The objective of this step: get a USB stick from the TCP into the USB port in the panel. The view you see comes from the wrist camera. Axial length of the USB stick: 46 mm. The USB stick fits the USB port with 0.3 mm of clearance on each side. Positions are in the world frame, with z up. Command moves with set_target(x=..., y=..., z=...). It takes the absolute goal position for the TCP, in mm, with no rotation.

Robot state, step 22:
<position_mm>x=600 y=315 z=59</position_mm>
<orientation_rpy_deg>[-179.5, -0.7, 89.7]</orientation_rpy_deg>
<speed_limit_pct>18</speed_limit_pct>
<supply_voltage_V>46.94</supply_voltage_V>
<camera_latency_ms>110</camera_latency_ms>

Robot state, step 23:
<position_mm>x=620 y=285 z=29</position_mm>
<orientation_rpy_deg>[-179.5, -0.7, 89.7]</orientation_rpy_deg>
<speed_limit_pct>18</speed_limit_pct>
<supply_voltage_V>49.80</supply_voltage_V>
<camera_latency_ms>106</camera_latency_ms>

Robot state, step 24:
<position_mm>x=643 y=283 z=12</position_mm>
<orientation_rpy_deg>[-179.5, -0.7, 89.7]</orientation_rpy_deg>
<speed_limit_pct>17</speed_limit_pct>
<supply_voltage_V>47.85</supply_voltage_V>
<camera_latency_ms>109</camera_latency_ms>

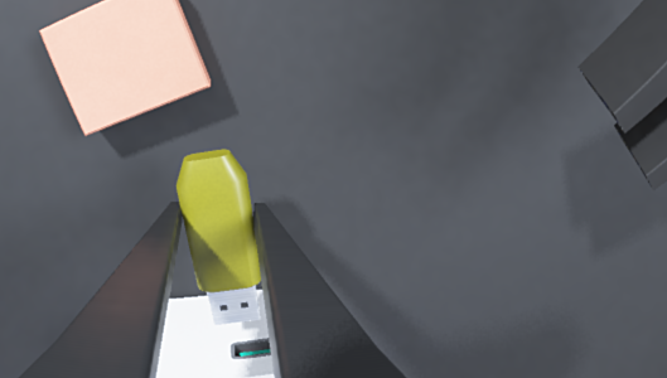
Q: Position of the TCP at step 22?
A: x=600 y=315 z=59
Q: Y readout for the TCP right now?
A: 283 mm
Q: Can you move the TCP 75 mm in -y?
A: set_target(x=643, y=208, z=12)
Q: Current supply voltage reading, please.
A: 47.85 V
